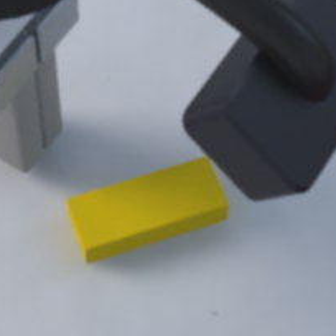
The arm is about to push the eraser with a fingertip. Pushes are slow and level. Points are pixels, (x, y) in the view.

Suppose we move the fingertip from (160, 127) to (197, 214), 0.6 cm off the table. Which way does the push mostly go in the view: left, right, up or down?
down

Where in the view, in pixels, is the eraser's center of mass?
(147, 209)

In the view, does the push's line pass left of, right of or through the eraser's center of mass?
Right of it

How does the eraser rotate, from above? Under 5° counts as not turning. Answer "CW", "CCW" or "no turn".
CW
